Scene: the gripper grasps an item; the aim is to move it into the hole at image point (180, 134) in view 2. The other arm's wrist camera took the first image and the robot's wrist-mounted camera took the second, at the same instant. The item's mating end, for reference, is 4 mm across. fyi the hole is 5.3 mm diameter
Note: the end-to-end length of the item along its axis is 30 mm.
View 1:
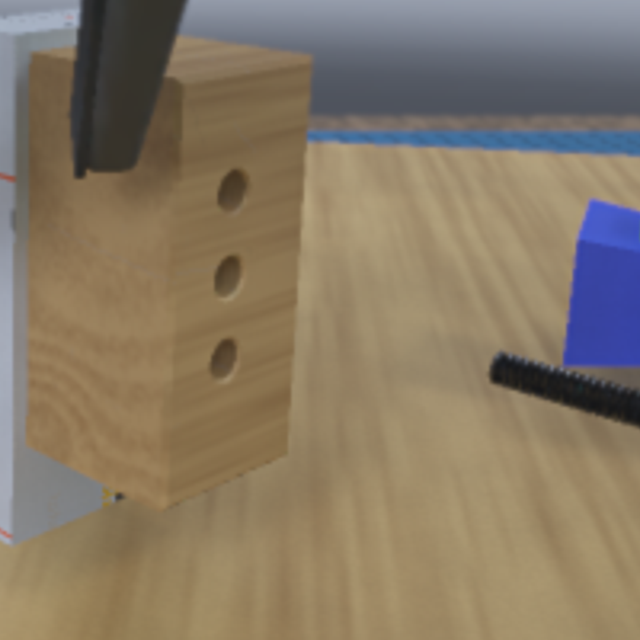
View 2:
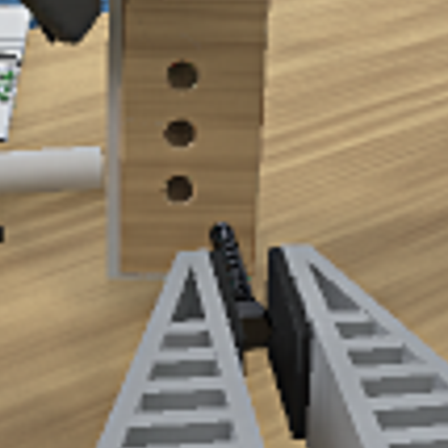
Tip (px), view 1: (496, 367)
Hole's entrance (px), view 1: (230, 277)
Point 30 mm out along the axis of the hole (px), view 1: (447, 345)
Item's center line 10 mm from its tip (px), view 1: (589, 394)
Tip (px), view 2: (221, 233)
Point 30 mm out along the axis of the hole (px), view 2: (189, 208)
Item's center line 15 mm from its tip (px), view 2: (234, 280)
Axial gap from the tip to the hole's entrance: 0.0332 m
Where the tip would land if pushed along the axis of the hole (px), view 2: (207, 149)
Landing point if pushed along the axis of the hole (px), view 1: (254, 290)

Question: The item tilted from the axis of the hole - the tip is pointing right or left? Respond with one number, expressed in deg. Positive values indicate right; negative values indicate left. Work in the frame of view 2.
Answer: -3

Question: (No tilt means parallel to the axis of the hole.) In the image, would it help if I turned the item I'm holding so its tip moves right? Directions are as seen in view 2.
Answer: Yes

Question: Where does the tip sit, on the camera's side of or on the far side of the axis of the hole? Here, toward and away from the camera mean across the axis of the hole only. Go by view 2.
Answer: Far side

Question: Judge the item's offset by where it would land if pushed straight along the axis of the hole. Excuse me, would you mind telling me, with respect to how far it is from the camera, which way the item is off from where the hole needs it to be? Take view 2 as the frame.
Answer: Too far from the camera
